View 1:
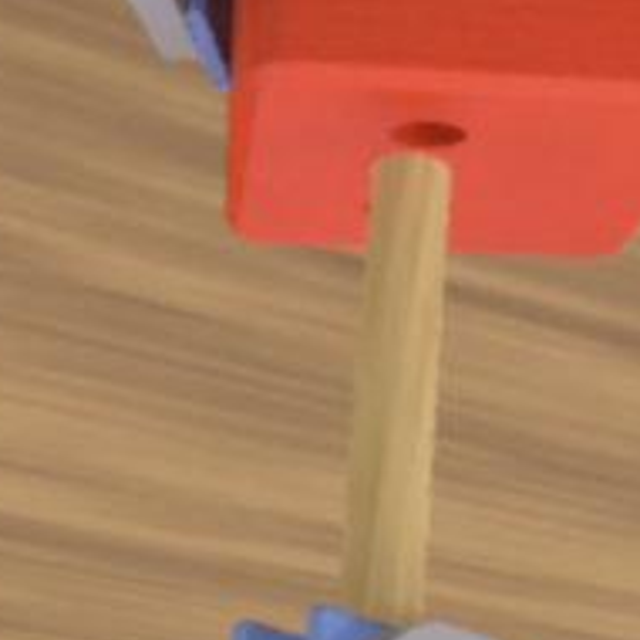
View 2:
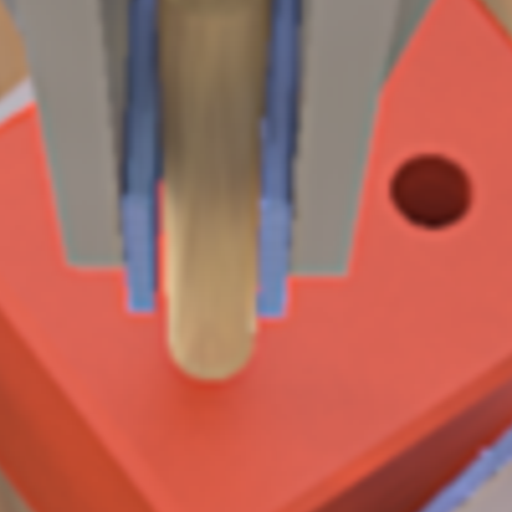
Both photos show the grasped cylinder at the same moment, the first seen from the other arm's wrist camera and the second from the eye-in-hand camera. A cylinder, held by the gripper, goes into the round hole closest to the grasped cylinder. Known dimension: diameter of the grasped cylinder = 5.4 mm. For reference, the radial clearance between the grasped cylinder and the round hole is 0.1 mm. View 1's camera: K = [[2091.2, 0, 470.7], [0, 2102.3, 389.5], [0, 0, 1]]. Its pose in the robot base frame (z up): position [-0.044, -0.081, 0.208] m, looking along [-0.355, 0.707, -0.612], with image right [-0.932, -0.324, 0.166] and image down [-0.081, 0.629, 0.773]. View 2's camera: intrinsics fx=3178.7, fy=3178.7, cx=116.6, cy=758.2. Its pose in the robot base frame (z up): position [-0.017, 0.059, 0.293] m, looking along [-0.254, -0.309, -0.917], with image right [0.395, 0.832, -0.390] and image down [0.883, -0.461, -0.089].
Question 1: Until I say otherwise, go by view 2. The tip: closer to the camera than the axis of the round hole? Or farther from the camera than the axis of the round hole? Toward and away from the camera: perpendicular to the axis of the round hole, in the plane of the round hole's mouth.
closer
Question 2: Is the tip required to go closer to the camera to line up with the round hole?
no
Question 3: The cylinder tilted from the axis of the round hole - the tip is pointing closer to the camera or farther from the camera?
farther
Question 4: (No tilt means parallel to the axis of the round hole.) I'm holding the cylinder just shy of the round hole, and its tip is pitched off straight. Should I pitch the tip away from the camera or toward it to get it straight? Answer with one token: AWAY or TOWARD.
TOWARD
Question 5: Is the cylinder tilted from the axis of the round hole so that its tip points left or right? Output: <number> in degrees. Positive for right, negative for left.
+3
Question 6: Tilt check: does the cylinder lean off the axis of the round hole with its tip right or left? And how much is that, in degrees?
right, 3 deg
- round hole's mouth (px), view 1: (428, 135)
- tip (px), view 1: (411, 170)
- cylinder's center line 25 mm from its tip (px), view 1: (386, 514)
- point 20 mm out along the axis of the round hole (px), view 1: (425, 413)
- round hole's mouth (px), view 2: (211, 333)
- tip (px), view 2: (211, 338)
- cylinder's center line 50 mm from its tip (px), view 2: (213, 42)
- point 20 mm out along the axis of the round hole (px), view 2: (236, 190)
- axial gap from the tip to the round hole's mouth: 3 mm
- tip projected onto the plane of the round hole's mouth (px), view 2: (208, 358)
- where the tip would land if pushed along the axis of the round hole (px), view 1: (412, 128)
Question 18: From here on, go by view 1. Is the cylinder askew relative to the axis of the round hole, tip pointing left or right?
right
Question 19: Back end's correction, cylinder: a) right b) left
a
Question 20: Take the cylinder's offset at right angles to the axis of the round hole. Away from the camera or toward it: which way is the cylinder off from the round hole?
toward
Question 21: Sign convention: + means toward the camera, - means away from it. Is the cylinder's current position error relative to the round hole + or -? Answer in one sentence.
The error is +.
